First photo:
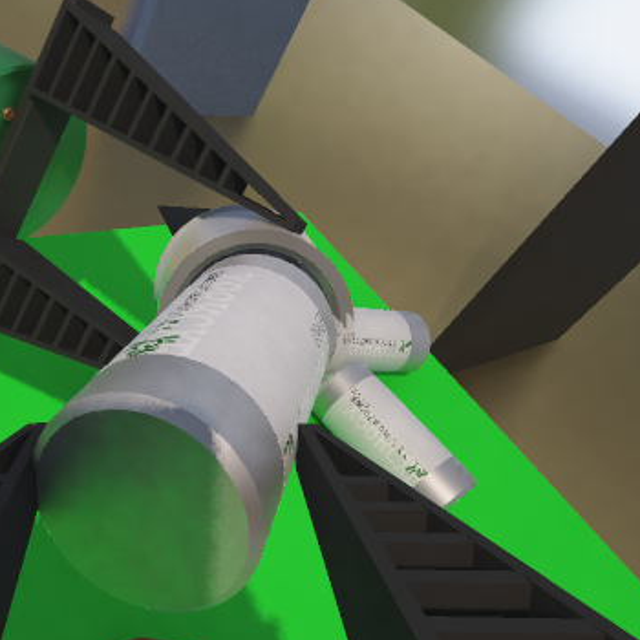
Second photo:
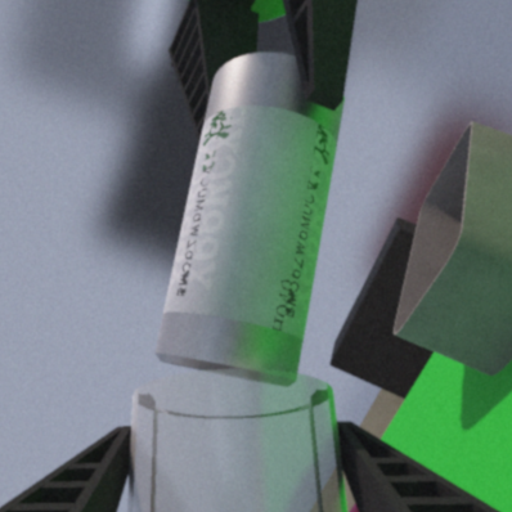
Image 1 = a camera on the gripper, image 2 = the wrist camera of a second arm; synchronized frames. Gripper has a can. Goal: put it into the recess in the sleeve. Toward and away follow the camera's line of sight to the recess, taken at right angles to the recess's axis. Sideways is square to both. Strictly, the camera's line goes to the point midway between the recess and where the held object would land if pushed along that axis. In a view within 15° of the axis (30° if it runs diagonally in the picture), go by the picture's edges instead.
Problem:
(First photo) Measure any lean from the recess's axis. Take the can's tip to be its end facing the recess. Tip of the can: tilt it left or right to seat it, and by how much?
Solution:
Left by 19.7°
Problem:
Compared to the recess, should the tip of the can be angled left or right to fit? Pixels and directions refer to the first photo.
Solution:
Left.
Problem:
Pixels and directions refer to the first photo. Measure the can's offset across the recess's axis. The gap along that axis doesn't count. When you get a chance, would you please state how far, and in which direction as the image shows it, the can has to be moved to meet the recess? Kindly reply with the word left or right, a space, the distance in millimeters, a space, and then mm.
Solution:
left 1 mm
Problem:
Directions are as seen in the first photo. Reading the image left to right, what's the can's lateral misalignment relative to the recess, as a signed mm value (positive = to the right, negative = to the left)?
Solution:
+1 mm
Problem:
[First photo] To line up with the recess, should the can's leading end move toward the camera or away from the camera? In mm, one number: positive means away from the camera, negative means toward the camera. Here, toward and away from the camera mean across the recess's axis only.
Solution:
2
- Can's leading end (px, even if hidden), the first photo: (257, 324)
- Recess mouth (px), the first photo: (254, 326)
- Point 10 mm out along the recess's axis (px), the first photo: (258, 336)
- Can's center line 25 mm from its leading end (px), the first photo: (234, 360)
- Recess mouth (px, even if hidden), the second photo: (232, 398)
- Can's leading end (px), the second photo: (223, 374)
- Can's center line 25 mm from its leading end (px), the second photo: (240, 289)
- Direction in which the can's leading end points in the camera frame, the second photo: [-0.20, 0.97, -0.14]
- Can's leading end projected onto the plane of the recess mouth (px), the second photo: (224, 397)
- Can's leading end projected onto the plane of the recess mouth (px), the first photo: (254, 317)
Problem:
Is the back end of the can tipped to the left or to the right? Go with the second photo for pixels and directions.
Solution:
right
